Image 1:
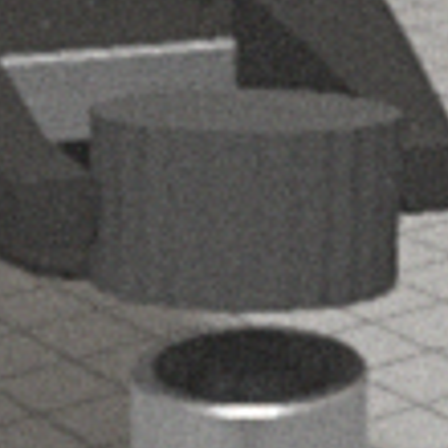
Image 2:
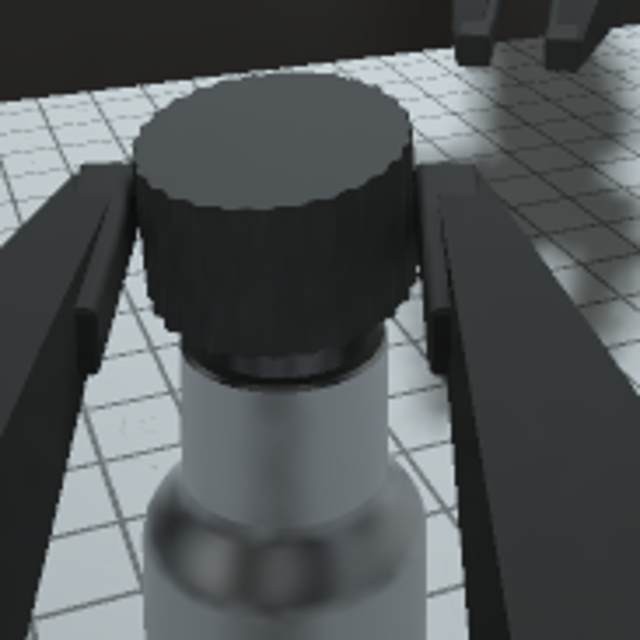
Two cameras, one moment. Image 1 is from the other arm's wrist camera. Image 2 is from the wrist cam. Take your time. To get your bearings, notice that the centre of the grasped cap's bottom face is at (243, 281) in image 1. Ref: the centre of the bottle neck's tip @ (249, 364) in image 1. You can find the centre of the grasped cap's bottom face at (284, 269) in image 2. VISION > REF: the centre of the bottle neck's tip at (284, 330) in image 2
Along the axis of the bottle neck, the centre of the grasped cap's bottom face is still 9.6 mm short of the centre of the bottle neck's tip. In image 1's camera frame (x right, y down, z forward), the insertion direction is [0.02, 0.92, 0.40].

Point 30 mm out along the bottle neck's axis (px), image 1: (246, 114)
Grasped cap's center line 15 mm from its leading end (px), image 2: (275, 167)

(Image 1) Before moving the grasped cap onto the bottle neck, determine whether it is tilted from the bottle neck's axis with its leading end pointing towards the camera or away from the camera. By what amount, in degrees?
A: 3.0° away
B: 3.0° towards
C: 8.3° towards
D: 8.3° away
C
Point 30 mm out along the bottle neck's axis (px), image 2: (282, 114)
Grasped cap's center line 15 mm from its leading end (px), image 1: (245, 151)

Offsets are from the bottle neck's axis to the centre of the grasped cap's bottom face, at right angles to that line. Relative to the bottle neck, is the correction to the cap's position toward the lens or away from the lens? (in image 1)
Toward the lens
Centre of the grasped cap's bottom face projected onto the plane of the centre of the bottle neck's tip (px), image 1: (244, 358)

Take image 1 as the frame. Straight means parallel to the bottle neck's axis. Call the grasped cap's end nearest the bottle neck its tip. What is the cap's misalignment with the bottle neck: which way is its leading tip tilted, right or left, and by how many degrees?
Left, 1.7 degrees

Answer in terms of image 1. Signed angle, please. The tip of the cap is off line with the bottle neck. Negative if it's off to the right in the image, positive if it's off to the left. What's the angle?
1.7°
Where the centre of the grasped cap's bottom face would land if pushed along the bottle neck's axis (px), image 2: (284, 338)
